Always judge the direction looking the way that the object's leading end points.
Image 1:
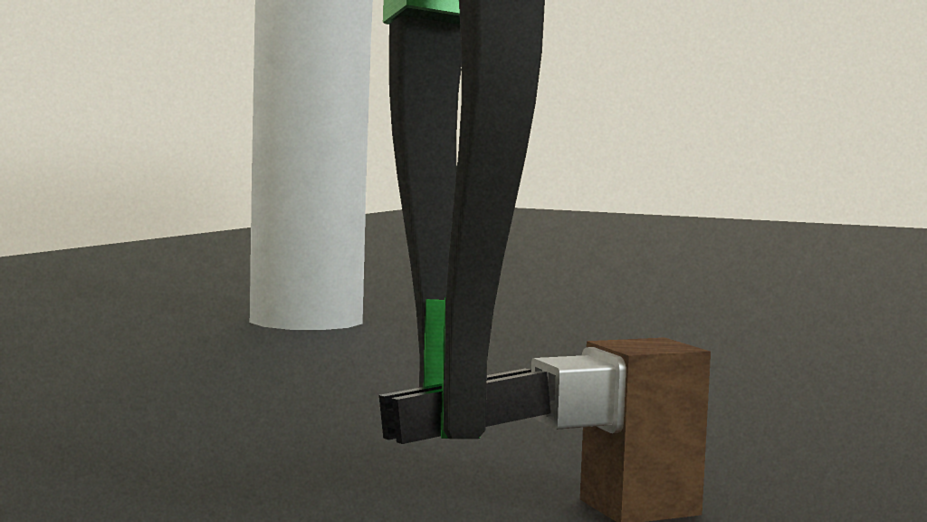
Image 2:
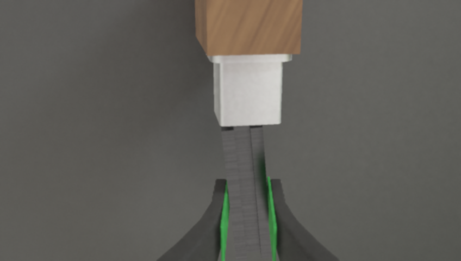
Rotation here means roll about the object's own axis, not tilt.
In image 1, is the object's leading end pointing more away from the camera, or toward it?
away
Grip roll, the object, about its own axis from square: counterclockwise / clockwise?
clockwise
